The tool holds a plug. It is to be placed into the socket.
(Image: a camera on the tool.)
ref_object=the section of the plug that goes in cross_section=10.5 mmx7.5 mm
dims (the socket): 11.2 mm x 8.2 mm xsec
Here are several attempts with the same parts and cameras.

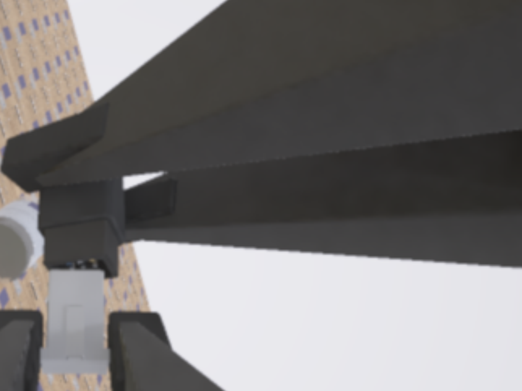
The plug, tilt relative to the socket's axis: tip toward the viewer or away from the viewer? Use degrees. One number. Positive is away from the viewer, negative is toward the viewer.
0
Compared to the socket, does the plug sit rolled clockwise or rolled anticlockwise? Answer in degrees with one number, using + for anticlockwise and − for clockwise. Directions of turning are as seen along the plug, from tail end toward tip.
-18
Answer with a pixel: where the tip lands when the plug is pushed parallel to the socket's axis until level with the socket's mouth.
(76, 261)
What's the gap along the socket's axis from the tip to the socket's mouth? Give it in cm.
0.37 cm

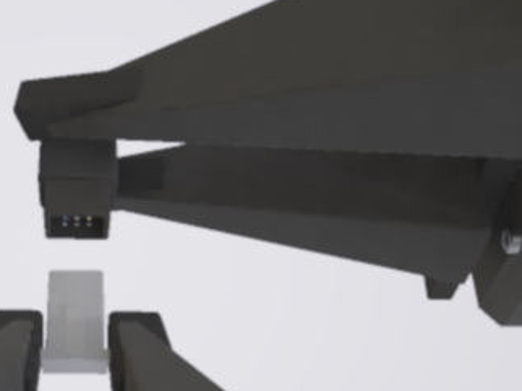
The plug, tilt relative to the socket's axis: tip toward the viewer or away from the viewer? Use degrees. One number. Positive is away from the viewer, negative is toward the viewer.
0
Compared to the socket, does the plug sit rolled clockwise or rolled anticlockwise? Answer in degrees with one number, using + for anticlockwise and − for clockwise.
0
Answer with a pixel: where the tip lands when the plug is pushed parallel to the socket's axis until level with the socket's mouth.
(77, 227)
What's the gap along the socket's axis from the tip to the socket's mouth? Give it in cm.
1.17 cm

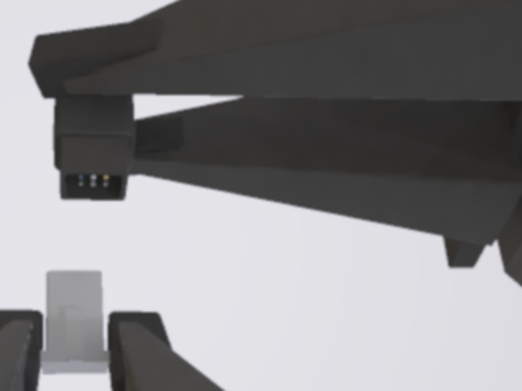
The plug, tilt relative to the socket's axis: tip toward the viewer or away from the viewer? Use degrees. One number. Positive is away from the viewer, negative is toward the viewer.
-2
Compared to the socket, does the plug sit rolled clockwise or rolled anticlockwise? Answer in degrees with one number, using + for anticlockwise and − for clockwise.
0
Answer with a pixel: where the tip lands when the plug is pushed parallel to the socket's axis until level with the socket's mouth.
(75, 205)
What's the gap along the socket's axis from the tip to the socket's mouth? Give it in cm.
1.69 cm

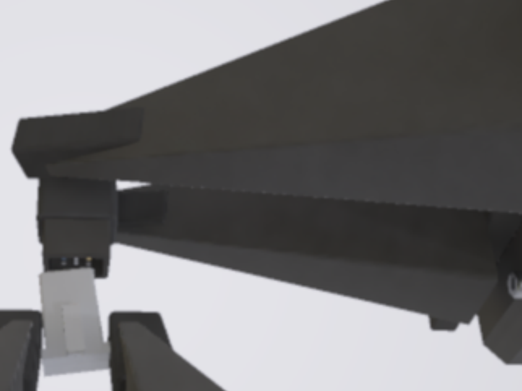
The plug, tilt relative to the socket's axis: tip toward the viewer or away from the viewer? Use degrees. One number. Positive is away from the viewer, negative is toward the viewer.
5
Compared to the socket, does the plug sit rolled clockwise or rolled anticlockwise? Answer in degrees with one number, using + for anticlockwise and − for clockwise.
0
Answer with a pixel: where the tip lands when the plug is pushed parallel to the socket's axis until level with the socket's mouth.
(66, 263)
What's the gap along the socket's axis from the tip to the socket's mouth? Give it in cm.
0.36 cm

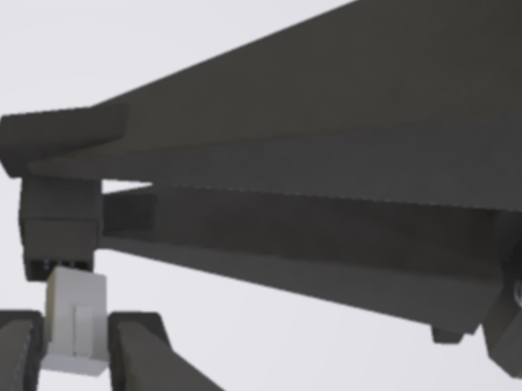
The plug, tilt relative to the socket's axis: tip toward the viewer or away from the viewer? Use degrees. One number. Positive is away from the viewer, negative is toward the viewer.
1
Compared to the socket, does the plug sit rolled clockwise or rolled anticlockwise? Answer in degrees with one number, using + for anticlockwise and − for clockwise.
-18
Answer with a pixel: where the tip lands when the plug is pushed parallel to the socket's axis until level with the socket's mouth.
(76, 277)
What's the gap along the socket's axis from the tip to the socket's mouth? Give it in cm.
0.02 cm

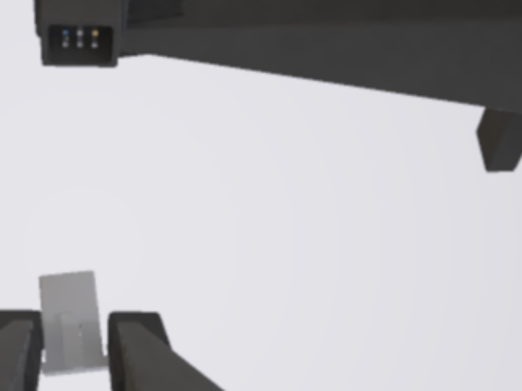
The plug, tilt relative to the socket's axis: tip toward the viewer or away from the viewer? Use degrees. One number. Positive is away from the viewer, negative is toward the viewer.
-13
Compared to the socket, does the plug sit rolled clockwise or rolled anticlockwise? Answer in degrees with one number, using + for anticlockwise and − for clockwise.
4
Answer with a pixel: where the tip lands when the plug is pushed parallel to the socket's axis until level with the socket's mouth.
(70, 160)
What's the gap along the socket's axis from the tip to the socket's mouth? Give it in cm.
2.81 cm

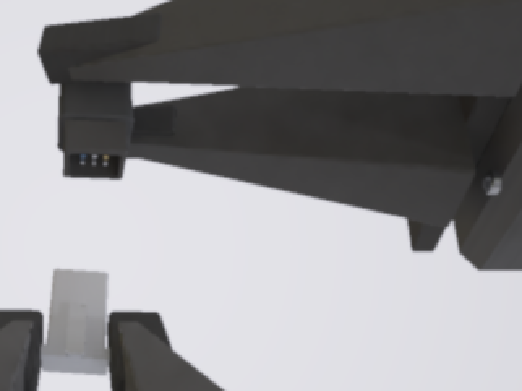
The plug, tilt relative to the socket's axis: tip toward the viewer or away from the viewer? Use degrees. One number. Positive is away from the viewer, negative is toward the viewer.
4
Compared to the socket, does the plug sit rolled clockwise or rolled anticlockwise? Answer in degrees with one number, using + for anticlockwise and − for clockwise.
2
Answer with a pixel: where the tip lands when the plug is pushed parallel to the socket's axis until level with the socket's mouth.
(82, 166)
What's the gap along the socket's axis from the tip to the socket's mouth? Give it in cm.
2.74 cm
